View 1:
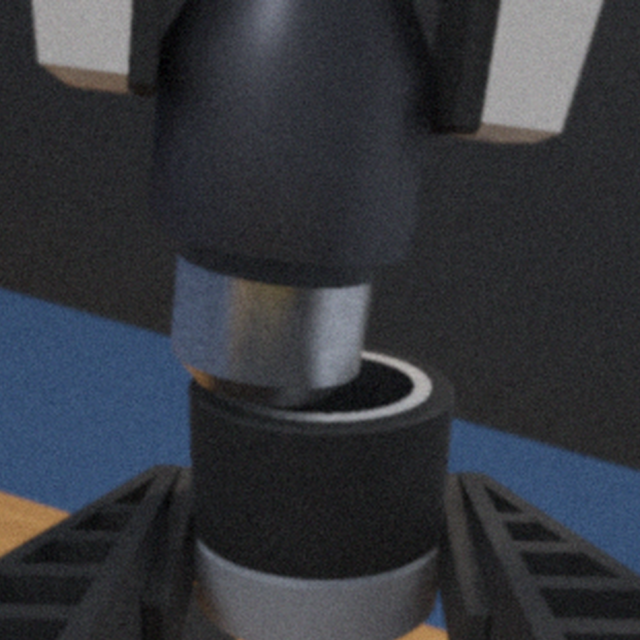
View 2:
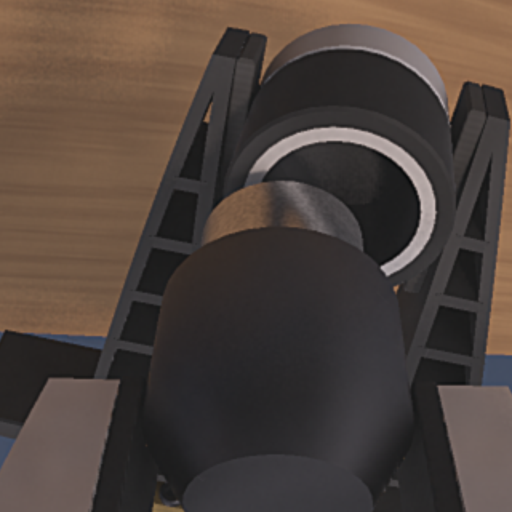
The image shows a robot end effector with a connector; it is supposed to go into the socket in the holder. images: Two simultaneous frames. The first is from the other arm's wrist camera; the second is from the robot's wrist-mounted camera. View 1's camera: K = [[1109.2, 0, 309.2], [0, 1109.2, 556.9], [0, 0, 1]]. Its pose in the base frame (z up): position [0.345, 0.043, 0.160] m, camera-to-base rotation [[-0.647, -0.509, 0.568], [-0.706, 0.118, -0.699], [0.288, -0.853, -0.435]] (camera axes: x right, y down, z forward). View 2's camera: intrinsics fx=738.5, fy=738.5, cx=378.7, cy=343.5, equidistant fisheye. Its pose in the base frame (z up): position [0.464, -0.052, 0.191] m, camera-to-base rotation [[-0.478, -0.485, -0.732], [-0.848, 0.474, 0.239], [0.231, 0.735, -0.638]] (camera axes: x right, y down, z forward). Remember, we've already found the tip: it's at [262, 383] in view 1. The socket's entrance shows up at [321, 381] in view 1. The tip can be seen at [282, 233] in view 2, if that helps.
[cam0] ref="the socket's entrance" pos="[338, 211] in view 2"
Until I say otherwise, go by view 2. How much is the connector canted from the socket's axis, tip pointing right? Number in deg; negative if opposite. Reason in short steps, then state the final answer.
Tip at [282, 233]
30 mm back along its center line: [277, 456]
If it were straight, that would be at [237, 454]
The difference has a component of 40.6 px right
At about 11.89 px/mm, that's 40.6 / 11.89 = 3.4 mm
Its back end leans asin(3.4 / 30) = 7° that way, so its tip points left
Final answer: -7

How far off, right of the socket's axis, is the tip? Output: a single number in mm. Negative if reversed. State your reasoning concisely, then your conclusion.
Tip at [282, 233], socket at [338, 211]
Gap along the axis ≈ 1.0 mm
Pushed straight in, it lands at [283, 227]
Its miss has a component of 51.0 px left
Scale that way ≈ 8.96 px/mm
Offset = 51.0 / 8.96 = 5.7 mm
Final answer: -5.7

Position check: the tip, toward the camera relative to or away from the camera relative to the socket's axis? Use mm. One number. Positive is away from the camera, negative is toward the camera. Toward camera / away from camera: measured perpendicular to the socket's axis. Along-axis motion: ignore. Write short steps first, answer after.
View 2: tip at [282, 233], socket at [338, 211]
View 1: tip at [262, 383], socket at [321, 381]
Let g be the gap along the axis, d the offset away from view 2's camera, and s the offset to the right in view 2
s ≈ -5.7 mm
In view 2 it looks 3.2 mm out along the axis: 0.59 g + 0.8 d + 0.05 s = 3.2
In view 1 it looks -0.2 mm out along the axis: 0.95 g - 0.32 d + 0.01 s = -0.2
Solving: g = 1.1 mm, d = 3.6 mm
Final answer: 3.6
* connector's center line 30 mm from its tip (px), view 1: [303, 35]
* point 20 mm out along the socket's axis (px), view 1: [326, 167]
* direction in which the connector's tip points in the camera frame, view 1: [-0.13, 0.88, 0.45]
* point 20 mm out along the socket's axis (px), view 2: [321, 342]
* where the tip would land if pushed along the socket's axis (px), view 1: [262, 393]
